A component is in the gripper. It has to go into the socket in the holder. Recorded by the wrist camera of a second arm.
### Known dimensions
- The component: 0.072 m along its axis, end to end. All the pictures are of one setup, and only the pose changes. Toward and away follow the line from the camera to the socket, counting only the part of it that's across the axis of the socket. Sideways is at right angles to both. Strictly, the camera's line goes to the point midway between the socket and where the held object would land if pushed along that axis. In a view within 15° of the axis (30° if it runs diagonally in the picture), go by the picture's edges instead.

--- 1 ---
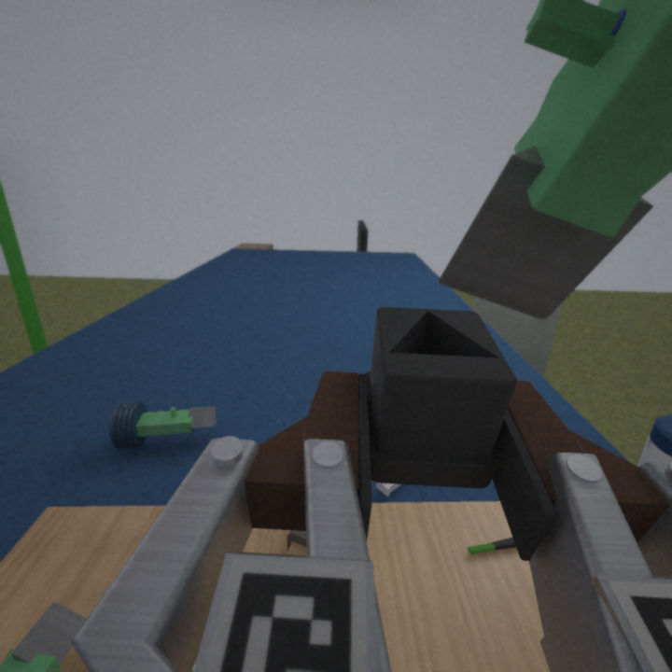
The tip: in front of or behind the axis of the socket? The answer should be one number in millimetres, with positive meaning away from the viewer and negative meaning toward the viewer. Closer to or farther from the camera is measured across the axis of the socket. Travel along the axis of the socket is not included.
-0.2
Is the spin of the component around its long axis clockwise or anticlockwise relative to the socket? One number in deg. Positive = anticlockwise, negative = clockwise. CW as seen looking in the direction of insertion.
-8.1

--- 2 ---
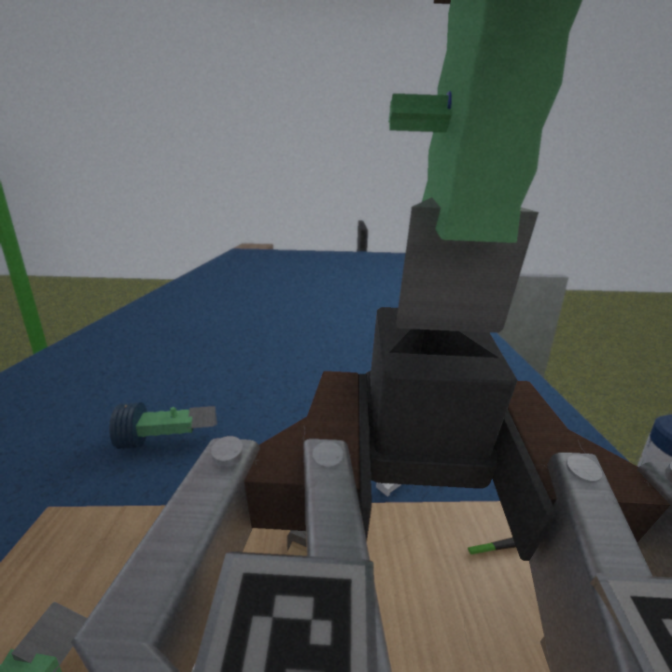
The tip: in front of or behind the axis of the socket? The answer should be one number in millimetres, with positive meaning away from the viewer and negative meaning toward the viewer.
0.0
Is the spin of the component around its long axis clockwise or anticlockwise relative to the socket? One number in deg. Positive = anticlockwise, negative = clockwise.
0.0

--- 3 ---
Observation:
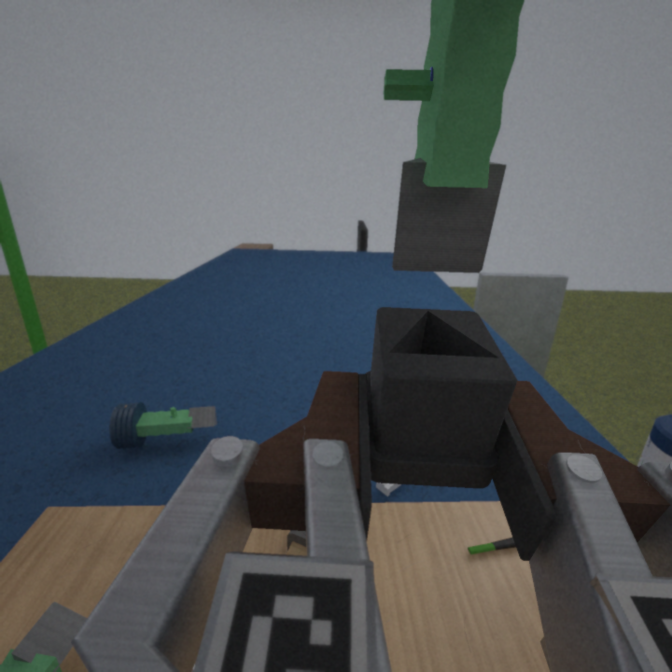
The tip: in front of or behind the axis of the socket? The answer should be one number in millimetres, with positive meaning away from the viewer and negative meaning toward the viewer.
15.9
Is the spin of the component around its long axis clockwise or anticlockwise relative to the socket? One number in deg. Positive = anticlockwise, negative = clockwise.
0.0

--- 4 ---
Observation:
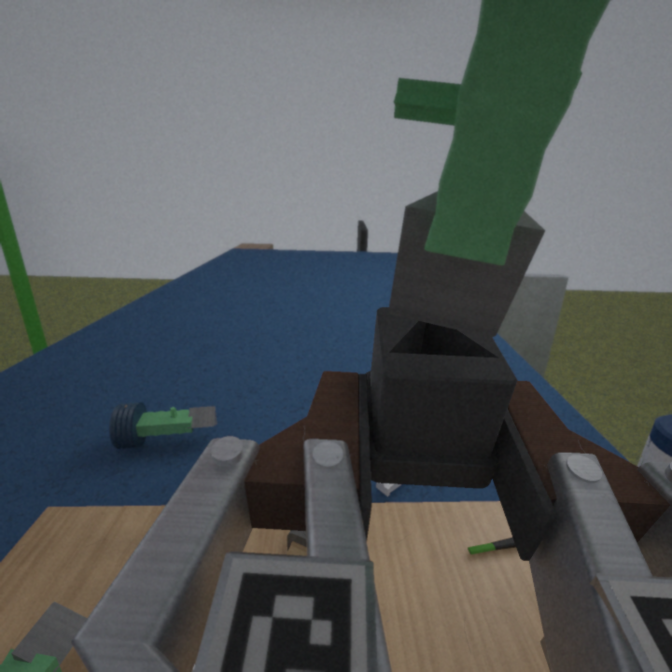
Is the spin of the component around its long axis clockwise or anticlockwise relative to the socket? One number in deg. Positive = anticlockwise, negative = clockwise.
-15.6

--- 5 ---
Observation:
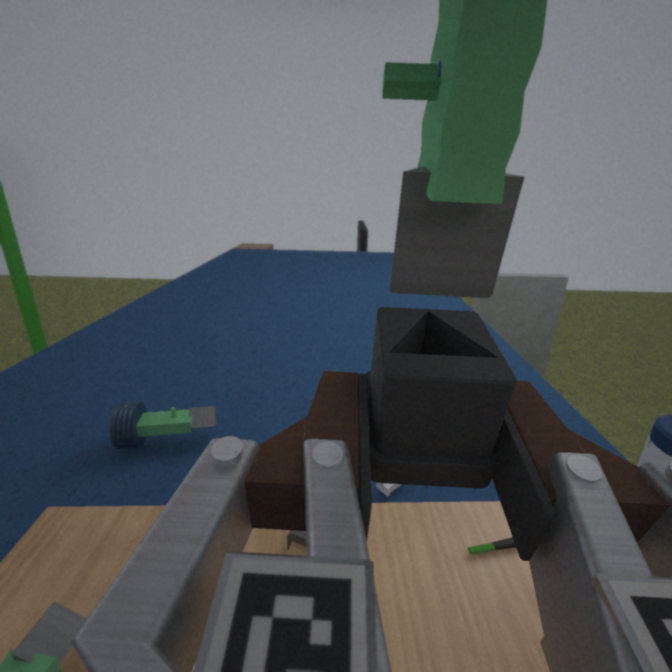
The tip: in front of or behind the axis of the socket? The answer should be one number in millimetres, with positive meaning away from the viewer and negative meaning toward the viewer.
5.0
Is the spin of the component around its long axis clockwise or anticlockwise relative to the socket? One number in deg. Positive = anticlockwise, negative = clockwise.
-1.0

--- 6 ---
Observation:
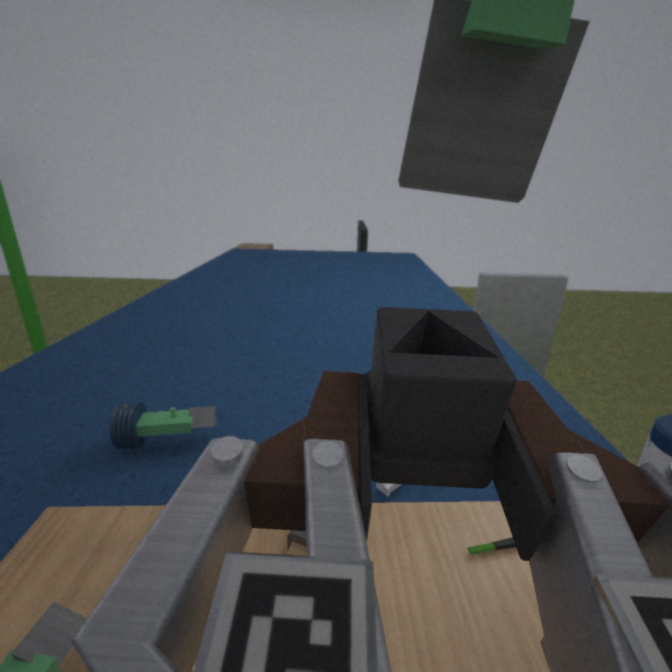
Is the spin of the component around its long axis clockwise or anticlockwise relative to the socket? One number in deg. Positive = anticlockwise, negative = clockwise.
2.0

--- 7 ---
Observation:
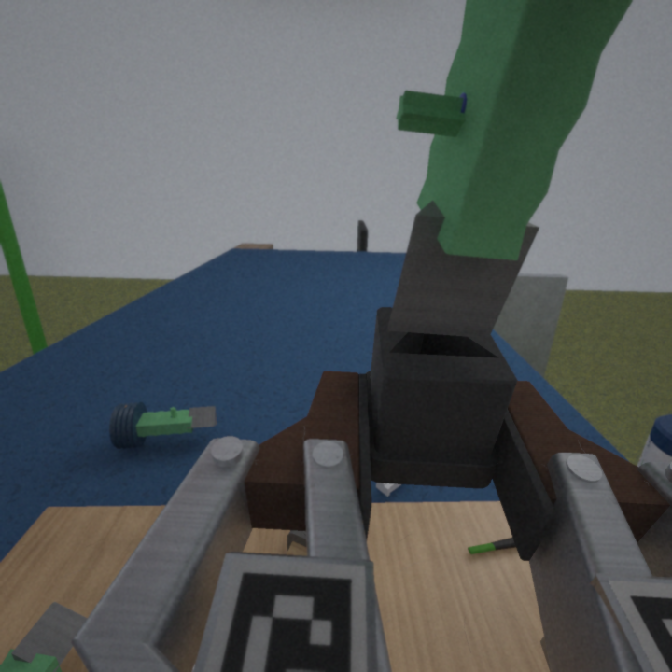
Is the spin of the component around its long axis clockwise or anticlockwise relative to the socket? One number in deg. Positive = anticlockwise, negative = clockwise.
4.7
